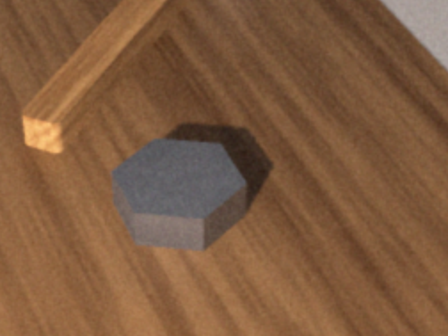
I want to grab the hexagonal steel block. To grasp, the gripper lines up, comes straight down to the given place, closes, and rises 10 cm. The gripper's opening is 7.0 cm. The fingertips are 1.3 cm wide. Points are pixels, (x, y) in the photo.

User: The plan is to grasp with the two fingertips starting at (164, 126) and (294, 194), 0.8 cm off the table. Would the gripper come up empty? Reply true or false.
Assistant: true
